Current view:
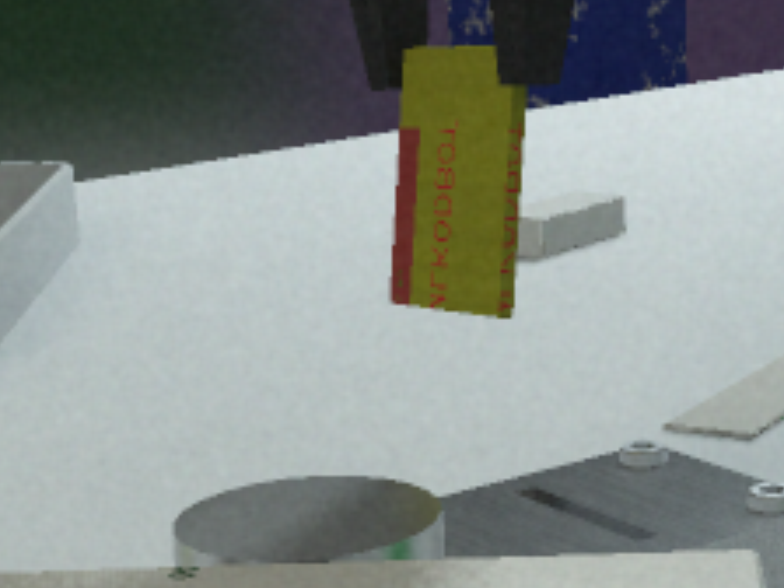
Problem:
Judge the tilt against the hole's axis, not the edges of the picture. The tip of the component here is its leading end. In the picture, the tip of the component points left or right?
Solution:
left

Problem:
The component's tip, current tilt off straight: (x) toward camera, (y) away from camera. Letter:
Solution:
x

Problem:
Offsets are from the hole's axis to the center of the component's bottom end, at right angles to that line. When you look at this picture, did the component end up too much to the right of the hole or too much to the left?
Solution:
left

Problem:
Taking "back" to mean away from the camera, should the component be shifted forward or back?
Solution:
forward
